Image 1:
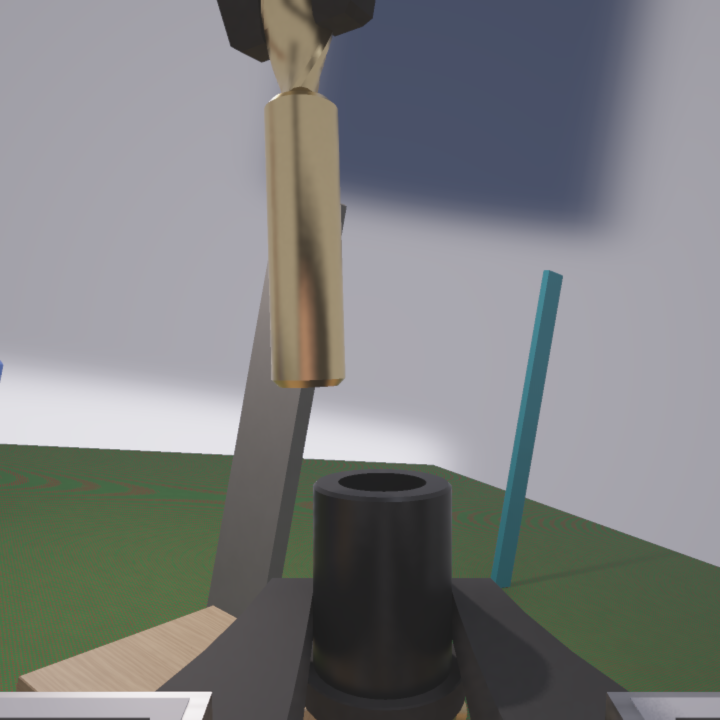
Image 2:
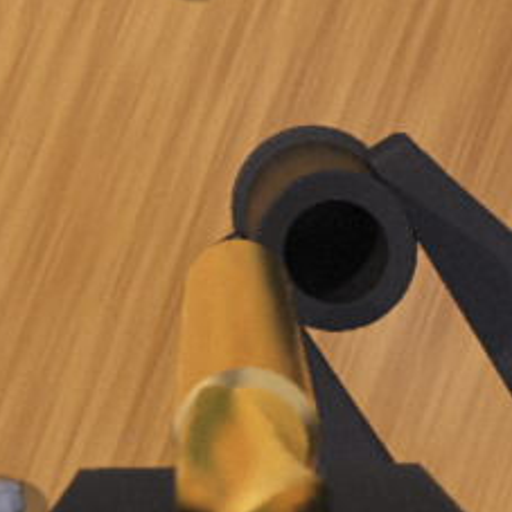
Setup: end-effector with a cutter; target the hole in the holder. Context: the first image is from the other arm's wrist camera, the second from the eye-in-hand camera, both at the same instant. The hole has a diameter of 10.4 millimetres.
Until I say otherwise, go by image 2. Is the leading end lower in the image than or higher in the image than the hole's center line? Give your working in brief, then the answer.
Leading end at [236, 287], hole at [336, 251]
Gap along the axis ≈ 11.0 mm
Pushed straight in, it lands at [232, 259]
Its miss has a component of 8.2 px toward the bottom of the picture
Scale that way ≈ 10.1 px/mm
Offset = 8.2 / 10.1 = 0.8 mm
Answer: lower
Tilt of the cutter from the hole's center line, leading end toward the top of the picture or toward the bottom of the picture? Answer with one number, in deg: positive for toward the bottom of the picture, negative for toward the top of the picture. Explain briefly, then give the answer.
Leading end at [236, 287]
30 mm back along its center line: [245, 413]
If it were straight, that would be at [253, 403]
The difference has a component of 10.2 px toward the bottom of the picture
At about 15.05 px/mm, that's 10.2 / 15.05 = 0.7 mm
Its rear end leans asin(0.7 / 30) = 1° that way, so its leading end points toward the top of the picture
Answer: -1
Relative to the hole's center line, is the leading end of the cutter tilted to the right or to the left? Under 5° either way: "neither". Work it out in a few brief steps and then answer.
Leading end at [236, 287]
30 mm back along its center line: [245, 413]
If it were straight, that would be at [253, 403]
The difference has a component of 8.8 px to the left
At about 15.23 px/mm, that's 8.8 / 15.23 = 0.6 mm
Its rear end leans asin(0.6 / 30) = 1° that way, so its leading end points to the right
Answer: neither
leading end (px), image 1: [309, 386]
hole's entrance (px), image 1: [382, 481]
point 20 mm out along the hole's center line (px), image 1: [382, 311]
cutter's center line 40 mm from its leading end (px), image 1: [299, 67]
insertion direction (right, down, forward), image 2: [0.01, -0.02, 1.00]
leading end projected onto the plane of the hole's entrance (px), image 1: [309, 473]
